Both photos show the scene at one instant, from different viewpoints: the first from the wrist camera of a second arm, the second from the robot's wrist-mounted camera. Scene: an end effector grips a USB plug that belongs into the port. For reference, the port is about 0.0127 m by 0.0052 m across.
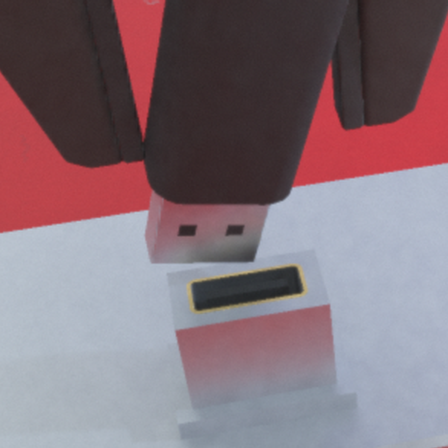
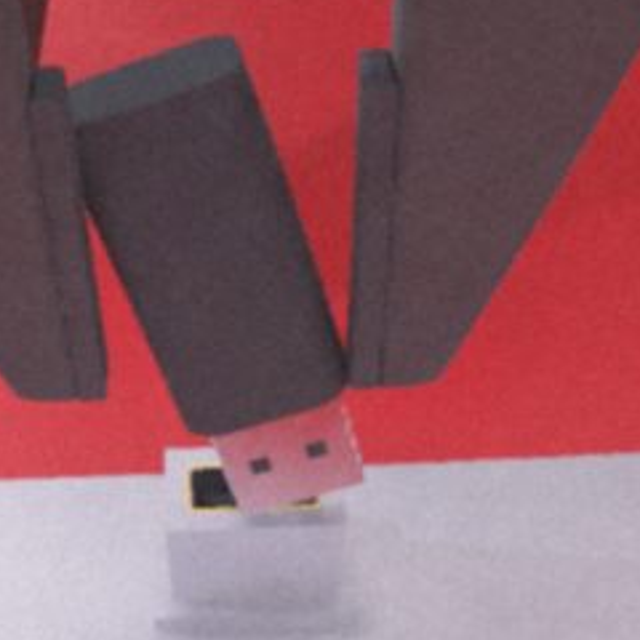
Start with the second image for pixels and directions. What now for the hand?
Tilt the USB plug's top 17° to the right and 10° toward the viewer, pivoting on its tip. Twist it 4° clockwise, as seen from its top. Move the USB plug 4.7 mm to the left and 3.0 mm away from the viewer. Then guide it straight in.
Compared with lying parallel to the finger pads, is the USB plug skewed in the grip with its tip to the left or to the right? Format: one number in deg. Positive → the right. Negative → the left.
+16
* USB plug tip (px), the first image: (199,249)
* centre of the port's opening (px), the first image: (246,288)
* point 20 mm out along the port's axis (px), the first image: (223,140)
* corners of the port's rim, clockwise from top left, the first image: (189,283), (297,265), (304,293), (194,312)
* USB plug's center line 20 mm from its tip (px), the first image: (230,116)
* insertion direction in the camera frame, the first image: [0.03, 0.68, 0.73]
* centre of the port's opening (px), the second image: (253,486)
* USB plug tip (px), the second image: (302,485)
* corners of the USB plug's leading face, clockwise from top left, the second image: (240,487), (359,453), (366,484), (243,518)
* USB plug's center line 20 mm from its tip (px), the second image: (238,319)
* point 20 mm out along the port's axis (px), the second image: (251,346)
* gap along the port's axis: 4.1 mm
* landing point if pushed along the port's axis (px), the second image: (301,510)
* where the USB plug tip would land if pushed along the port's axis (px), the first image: (205,276)
